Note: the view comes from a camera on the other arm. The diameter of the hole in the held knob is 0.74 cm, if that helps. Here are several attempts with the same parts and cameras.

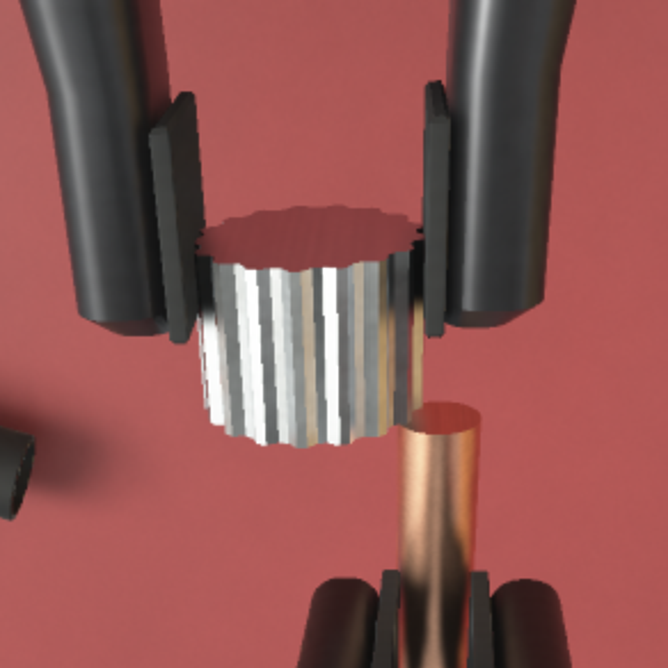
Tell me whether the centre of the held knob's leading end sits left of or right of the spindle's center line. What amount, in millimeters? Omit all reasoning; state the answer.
10.7 mm left
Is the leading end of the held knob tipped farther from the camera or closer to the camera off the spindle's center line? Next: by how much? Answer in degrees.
0.0°
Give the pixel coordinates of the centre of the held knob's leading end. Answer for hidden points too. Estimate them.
(313, 402)
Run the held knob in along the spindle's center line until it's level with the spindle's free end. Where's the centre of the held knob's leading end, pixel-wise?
(313, 414)
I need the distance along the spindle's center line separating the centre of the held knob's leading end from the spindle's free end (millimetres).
1.1

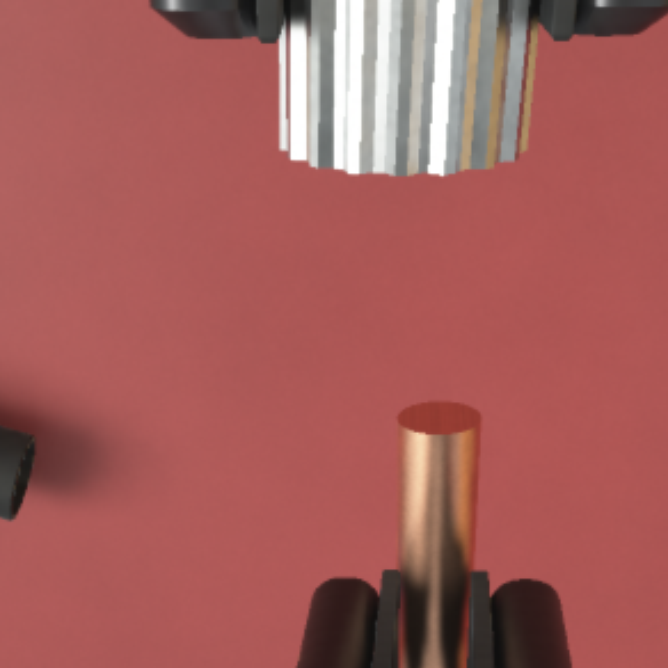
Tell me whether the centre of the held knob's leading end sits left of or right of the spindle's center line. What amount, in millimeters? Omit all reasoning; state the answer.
3.3 mm left
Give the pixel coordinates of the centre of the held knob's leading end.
(402, 146)
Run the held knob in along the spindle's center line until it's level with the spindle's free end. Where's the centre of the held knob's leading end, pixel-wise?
(400, 410)
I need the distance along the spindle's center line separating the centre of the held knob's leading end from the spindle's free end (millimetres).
21.4

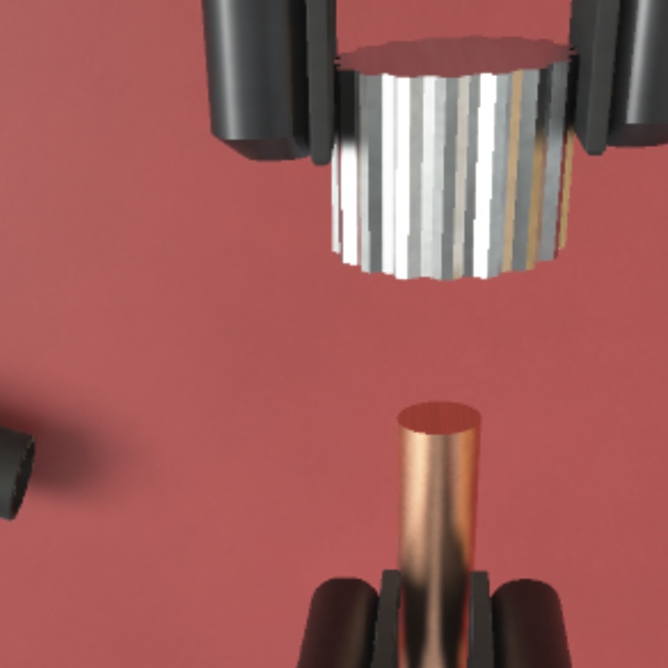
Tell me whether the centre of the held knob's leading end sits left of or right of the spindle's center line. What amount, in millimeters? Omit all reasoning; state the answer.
0.3 mm right
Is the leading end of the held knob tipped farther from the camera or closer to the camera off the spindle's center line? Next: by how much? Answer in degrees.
0.0°
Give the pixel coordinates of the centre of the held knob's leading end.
(447, 244)
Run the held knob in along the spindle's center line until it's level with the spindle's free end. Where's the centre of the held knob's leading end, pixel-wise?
(443, 398)
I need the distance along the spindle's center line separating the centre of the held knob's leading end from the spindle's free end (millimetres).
13.2

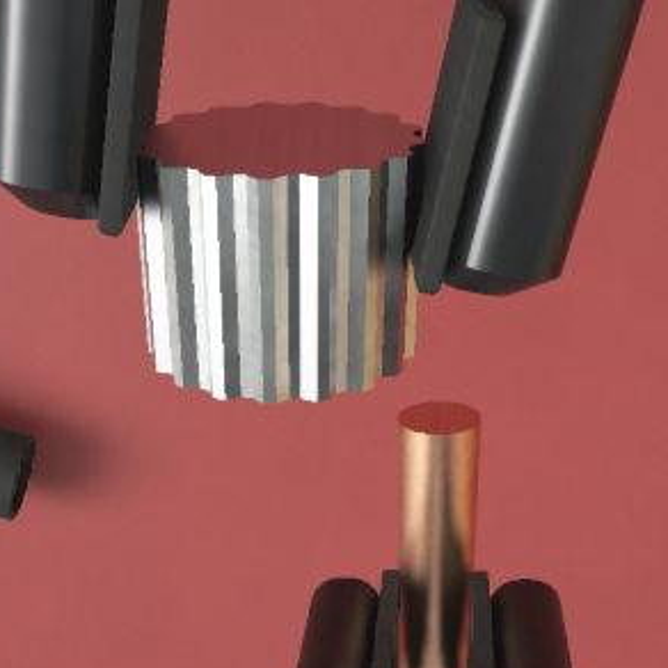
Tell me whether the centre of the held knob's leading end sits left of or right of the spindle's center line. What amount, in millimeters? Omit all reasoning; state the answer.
12.1 mm left
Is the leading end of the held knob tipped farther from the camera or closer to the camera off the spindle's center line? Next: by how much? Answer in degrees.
2.5° farther
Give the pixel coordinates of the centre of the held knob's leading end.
(281, 346)
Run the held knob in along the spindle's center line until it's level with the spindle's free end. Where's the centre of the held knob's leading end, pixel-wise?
(289, 499)
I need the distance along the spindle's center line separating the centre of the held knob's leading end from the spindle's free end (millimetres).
12.0

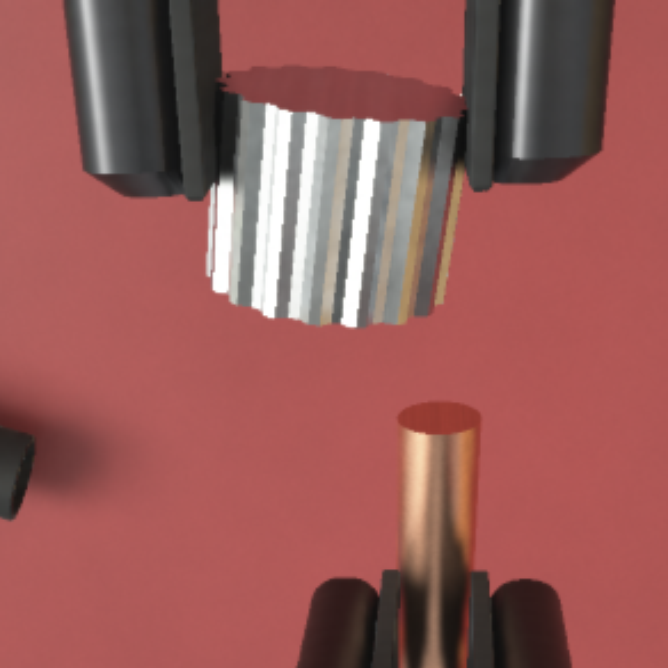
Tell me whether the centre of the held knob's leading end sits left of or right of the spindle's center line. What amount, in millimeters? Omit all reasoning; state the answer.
9.3 mm left
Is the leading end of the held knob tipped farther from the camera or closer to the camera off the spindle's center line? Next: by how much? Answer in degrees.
0.5° farther
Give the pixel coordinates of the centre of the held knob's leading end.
(325, 284)
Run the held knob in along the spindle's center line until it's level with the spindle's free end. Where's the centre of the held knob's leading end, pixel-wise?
(329, 430)
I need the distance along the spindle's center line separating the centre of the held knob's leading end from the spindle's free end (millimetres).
12.3

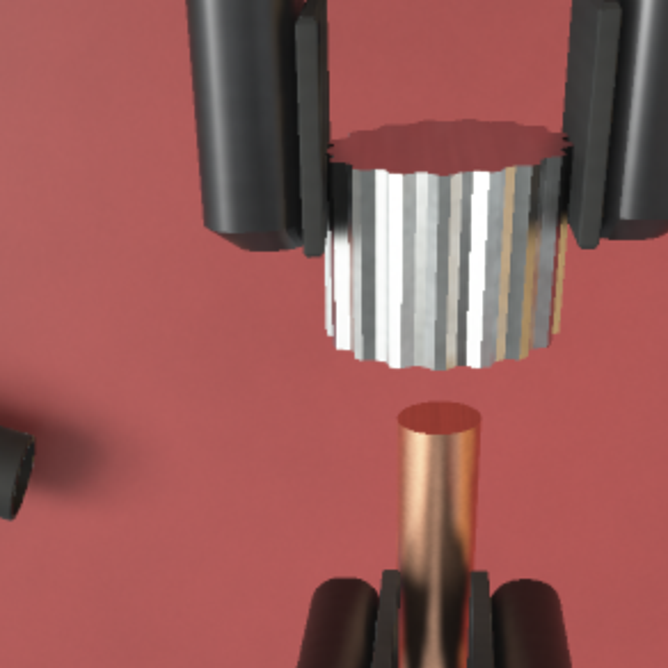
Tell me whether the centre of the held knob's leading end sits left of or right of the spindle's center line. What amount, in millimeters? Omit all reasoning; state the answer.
0.0 mm
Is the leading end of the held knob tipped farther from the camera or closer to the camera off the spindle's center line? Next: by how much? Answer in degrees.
0.0°
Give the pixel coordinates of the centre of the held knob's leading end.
(441, 328)
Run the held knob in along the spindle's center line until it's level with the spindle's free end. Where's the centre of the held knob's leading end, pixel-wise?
(439, 417)
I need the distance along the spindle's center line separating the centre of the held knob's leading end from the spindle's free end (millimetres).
7.8

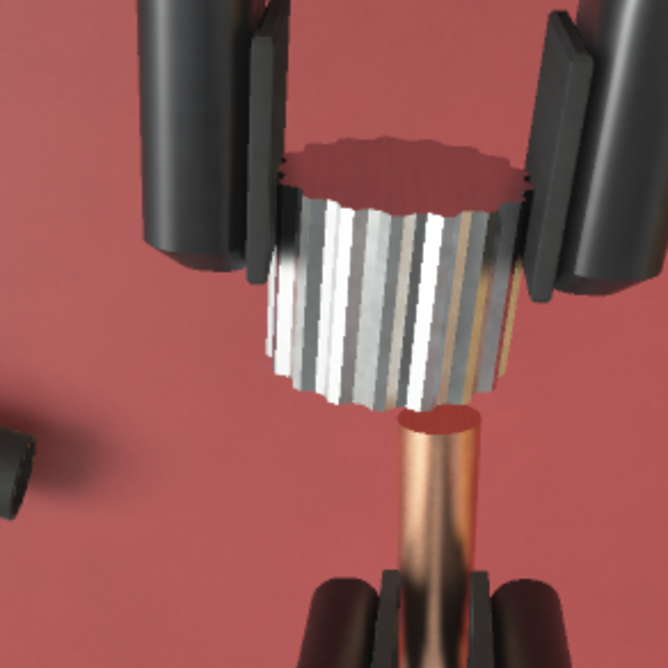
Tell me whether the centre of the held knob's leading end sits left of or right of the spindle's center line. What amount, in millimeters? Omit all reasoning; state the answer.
4.4 mm left
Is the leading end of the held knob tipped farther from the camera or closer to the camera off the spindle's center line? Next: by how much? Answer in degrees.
3.2° farther
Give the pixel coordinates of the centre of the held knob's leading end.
(385, 357)
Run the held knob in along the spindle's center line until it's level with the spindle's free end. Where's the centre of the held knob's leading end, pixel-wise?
(385, 444)
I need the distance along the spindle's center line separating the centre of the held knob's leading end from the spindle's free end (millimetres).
7.3

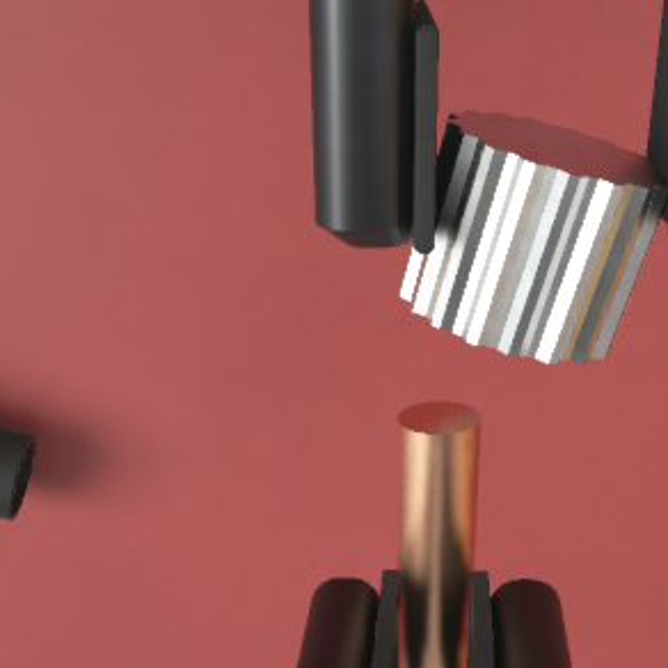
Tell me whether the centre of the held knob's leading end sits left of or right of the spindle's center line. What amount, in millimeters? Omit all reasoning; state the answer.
5.2 mm right
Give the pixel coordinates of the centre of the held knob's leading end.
(504, 317)
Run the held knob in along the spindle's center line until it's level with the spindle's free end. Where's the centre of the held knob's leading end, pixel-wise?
(500, 389)
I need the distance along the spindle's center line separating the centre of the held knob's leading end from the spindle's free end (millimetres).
6.5
